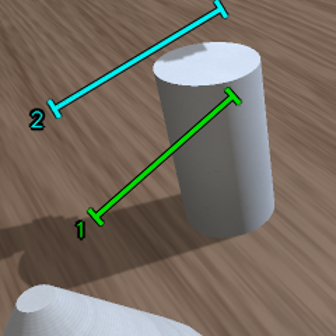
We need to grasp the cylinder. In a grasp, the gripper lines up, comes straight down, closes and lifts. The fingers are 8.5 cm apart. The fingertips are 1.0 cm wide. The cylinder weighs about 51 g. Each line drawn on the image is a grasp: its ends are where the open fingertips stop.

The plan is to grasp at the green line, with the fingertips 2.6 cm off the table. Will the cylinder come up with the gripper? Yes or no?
No
